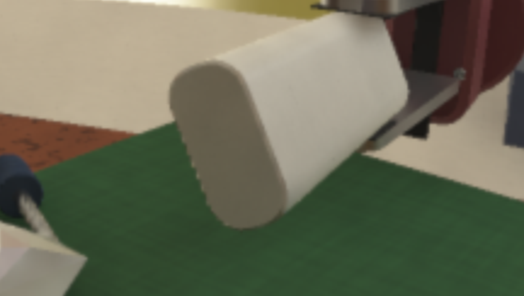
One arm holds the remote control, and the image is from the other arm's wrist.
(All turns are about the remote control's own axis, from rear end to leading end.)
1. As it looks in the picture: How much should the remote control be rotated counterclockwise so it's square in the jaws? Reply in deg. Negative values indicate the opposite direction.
-27
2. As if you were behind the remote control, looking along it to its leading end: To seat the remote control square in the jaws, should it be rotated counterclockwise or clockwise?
counterclockwise
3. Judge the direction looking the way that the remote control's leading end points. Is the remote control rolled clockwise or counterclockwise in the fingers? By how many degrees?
27° clockwise
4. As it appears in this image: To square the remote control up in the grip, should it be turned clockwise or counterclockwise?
clockwise
